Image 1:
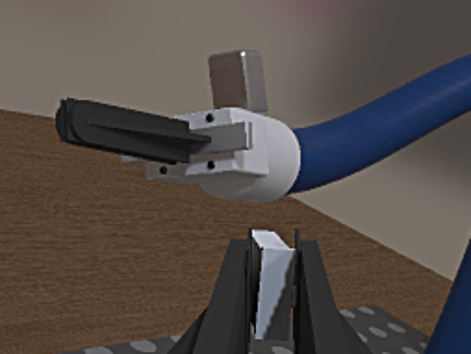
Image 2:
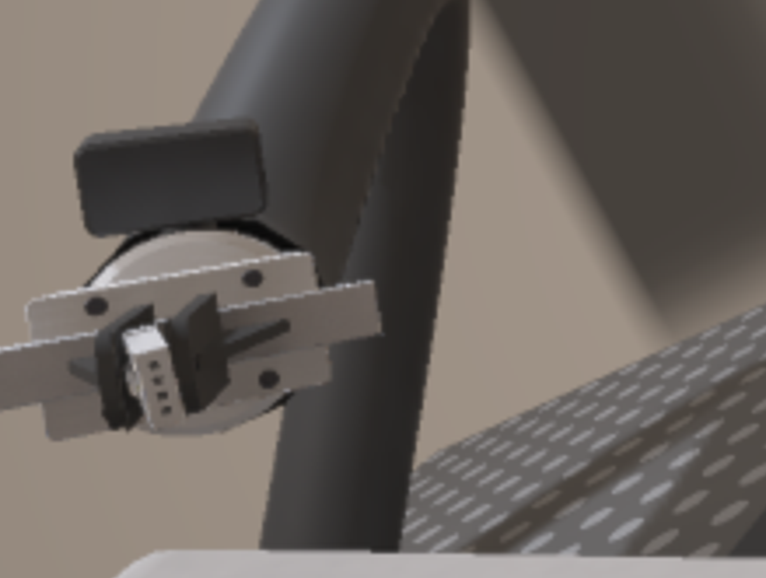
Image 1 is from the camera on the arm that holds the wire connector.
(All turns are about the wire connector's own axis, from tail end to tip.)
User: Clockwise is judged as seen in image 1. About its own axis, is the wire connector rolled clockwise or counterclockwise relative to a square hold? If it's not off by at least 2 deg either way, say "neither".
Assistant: Clockwise
